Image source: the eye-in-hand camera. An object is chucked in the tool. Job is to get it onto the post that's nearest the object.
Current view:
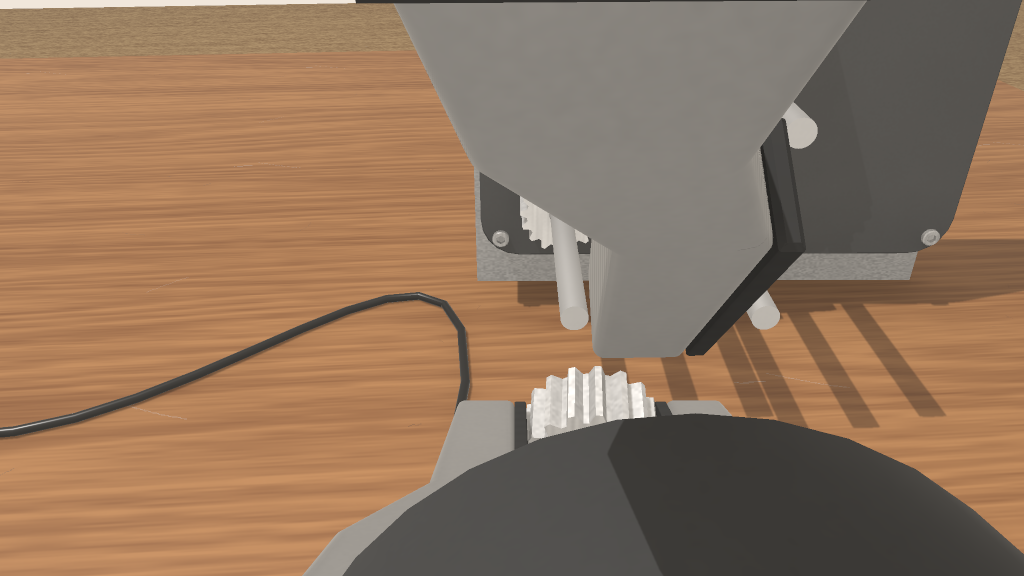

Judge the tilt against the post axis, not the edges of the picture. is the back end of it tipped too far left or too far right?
left
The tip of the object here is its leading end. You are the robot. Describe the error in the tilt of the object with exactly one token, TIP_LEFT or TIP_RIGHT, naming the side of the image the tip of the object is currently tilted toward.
TIP_RIGHT
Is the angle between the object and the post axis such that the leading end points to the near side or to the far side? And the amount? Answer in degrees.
Near side, 7.8°
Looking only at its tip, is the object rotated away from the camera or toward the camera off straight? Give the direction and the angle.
Toward the camera, 7.8°
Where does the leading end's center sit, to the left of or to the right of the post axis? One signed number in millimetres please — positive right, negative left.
0.7
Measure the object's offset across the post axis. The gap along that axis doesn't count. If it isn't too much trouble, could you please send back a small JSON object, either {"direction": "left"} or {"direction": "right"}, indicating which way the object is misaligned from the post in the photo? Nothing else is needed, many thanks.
{"direction": "right"}
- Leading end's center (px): (590, 411)
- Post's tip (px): (574, 318)
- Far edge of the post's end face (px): (576, 330)
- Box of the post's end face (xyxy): [560, 306, 588, 330]
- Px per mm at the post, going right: 4.9
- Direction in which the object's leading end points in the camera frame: [0.07, -0.62, 0.78]
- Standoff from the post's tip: 33.0 mm
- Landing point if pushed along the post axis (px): (576, 307)
